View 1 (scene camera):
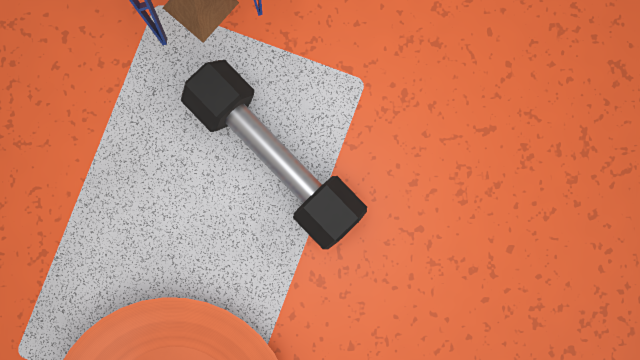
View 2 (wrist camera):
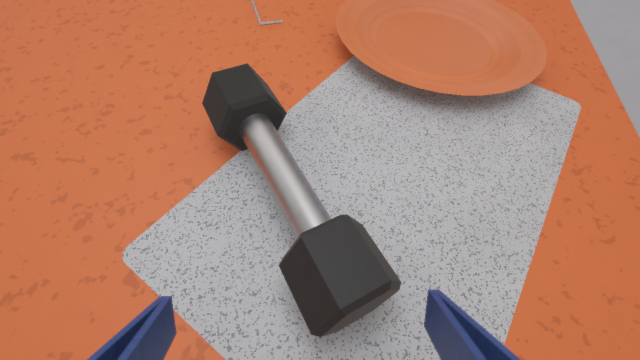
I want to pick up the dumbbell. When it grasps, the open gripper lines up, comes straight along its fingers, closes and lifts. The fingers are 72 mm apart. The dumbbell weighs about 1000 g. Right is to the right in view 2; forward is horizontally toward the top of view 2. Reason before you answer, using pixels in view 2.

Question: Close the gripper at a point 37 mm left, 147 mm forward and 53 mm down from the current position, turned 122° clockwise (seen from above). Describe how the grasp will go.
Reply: Open fingertips: (222, 135) and (285, 76)
Their height above the table: 40 mm
Way in: clear.
The fingers overlap it by 18 mm from their tips.
They meet a corner or a slope.
That's too steep for friction to hold.
Answer: It slips out of the fingers as they lift.
